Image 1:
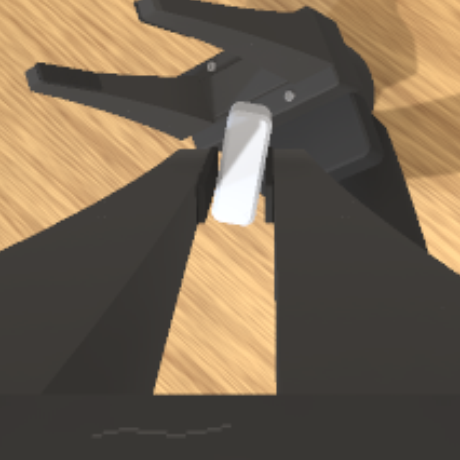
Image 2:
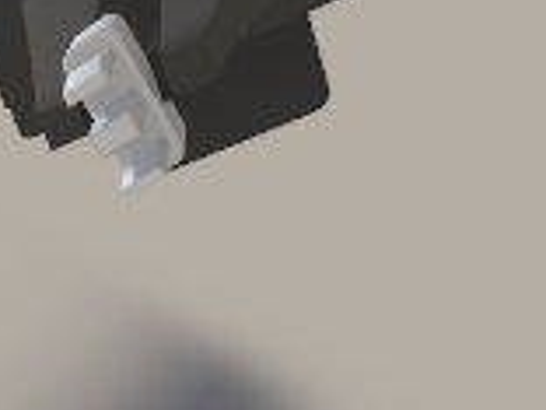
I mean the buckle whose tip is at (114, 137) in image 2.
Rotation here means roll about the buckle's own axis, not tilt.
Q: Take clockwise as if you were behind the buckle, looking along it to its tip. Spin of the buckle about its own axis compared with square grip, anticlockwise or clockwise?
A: clockwise
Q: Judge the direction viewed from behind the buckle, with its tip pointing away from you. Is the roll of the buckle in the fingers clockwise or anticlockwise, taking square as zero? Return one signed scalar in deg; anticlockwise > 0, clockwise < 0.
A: -10.4
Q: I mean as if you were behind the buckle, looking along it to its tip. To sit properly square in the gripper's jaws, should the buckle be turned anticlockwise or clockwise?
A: anticlockwise
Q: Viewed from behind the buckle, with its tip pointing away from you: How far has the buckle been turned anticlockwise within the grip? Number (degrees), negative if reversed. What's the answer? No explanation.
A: -10.4
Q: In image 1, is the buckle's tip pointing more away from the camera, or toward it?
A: away
